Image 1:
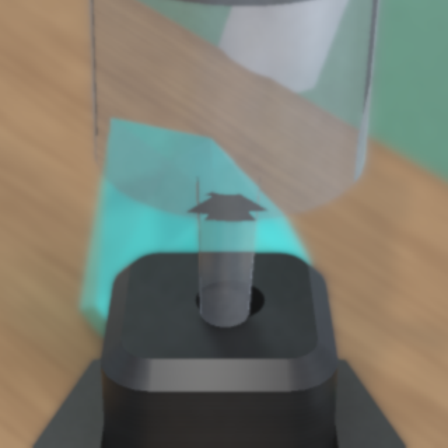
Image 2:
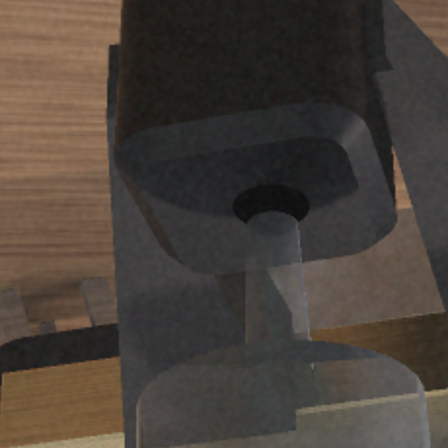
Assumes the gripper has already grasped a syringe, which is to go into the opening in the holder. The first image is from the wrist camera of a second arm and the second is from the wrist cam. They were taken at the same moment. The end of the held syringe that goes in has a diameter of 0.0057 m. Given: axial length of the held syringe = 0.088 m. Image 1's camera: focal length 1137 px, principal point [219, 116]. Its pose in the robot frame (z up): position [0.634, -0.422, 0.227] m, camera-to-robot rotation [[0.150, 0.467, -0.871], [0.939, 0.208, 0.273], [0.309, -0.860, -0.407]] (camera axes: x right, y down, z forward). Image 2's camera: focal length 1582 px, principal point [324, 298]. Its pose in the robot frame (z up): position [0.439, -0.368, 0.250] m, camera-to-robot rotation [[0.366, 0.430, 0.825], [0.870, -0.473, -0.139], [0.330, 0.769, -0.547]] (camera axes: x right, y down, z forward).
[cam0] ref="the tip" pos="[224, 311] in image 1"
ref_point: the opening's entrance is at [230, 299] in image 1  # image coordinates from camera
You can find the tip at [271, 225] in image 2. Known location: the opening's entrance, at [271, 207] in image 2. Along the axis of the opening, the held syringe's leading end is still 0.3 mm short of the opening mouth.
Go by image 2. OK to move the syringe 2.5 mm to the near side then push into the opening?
Not yet. Tilt the syringe's tail end 2 degrees to the near side, pivoting on its tip. Then make that move, and guide it straight in.
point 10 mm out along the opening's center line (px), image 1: [230, 209]
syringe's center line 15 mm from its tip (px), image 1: [228, 175]
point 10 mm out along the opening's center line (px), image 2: [272, 305]
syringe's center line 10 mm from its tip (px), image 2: [277, 325]
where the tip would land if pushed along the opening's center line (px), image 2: [271, 223]
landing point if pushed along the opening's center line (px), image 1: [224, 314]
